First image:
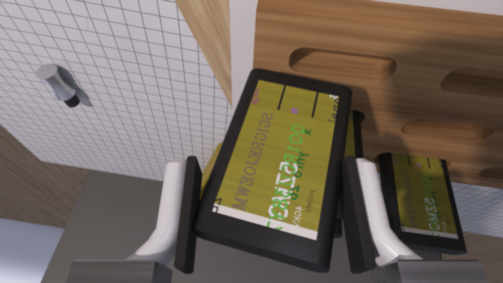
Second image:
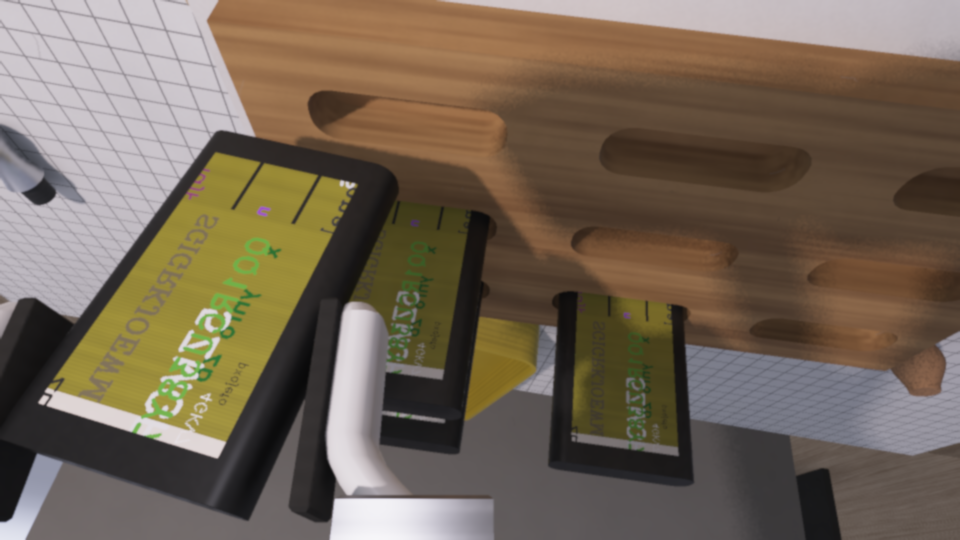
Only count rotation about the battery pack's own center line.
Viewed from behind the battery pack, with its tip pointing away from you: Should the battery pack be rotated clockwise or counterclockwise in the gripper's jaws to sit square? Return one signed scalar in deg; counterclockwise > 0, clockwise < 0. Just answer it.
0
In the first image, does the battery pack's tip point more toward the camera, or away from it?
away
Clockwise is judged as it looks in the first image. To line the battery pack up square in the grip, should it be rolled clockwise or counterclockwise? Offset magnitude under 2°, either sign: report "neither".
neither
